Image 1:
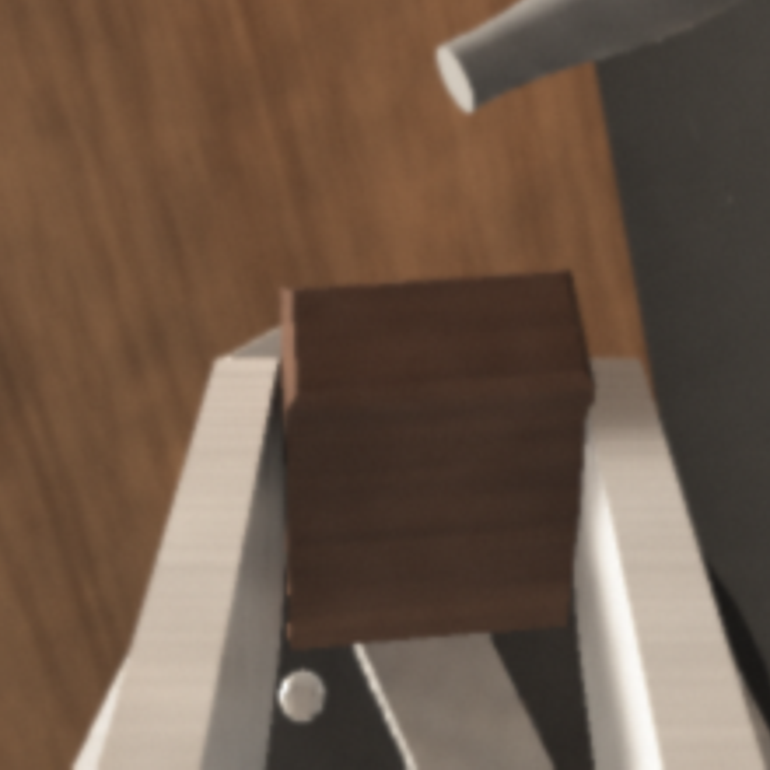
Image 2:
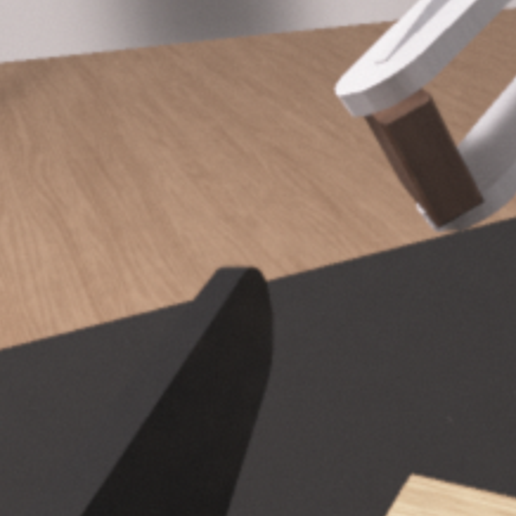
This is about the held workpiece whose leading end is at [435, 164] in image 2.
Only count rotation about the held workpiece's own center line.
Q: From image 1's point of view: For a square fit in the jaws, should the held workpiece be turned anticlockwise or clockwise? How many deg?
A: clockwise, 6°
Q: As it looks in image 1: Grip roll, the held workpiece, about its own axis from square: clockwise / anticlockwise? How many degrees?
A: anticlockwise, 6°
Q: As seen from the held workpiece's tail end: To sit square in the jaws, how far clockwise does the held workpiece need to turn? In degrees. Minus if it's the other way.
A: 6
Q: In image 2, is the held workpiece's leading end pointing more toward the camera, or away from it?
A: toward
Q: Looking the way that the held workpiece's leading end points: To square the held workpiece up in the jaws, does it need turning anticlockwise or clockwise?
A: clockwise
